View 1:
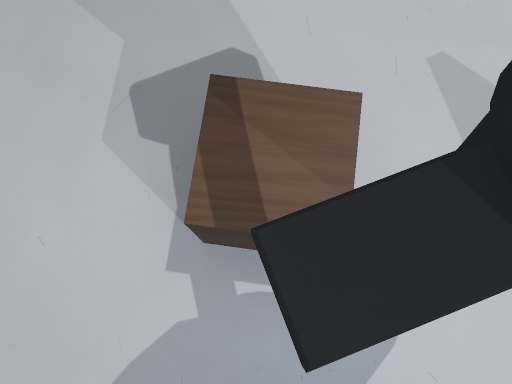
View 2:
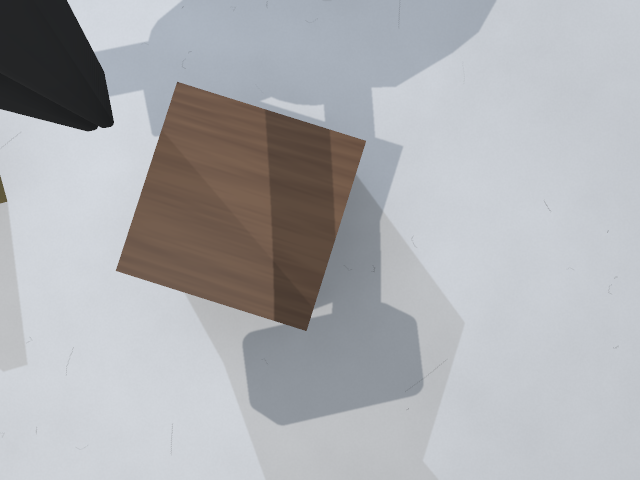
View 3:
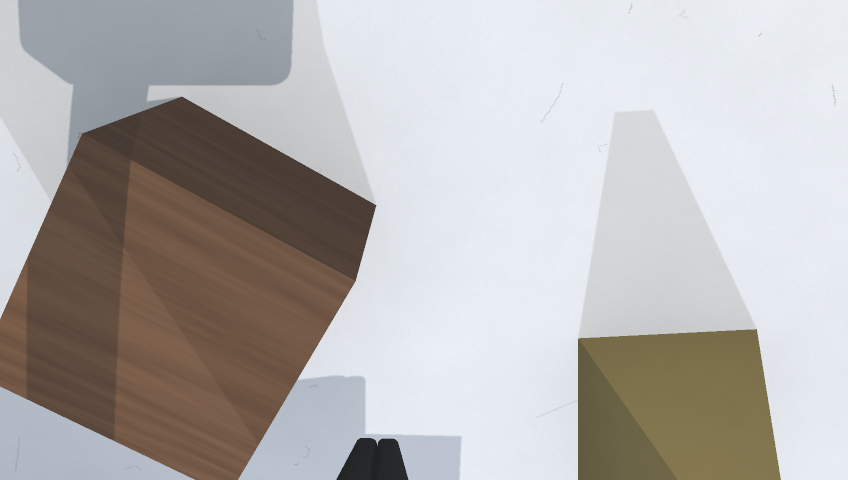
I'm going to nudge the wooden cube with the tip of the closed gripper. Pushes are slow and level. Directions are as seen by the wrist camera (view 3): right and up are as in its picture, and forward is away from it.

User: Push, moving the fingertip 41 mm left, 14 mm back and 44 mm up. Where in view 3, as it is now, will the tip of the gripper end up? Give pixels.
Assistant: (184, 281)

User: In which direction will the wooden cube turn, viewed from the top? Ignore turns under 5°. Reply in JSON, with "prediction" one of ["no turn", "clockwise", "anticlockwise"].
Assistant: {"prediction": "no turn"}
